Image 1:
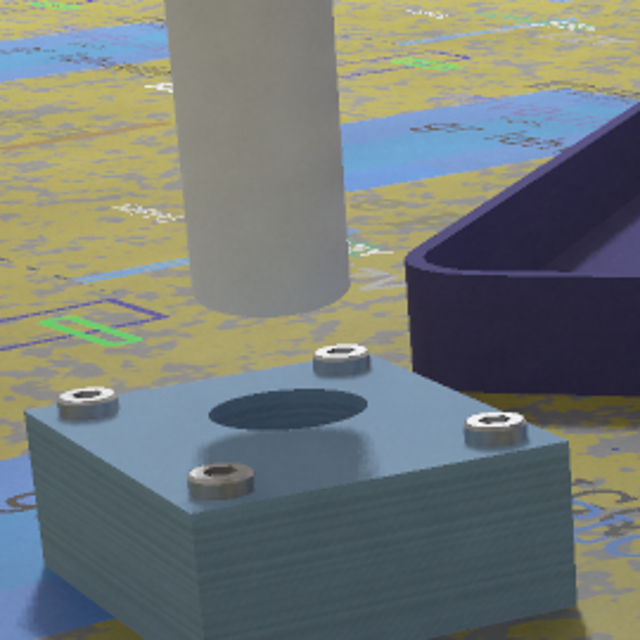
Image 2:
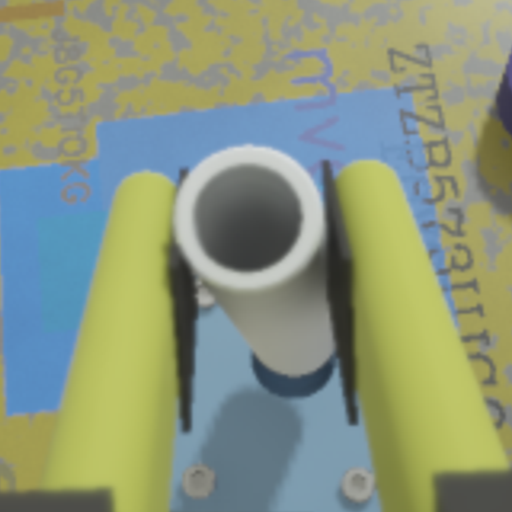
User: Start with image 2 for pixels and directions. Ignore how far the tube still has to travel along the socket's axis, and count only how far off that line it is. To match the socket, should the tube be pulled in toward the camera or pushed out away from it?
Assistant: Pulled in
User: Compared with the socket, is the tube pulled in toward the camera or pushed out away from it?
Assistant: Pushed out
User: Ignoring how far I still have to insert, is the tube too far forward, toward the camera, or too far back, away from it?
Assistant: It's too far back.
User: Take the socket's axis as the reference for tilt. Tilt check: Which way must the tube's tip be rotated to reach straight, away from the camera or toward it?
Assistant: The tip must be rotated 9.6° toward the camera.
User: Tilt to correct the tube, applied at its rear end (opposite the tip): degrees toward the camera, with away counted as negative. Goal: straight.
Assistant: -9.6°
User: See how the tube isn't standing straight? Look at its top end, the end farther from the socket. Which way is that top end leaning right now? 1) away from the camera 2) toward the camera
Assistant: 2
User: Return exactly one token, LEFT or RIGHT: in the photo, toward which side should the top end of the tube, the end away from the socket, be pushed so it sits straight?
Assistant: RIGHT
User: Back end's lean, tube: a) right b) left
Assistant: b
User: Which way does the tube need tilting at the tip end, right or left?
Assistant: Left
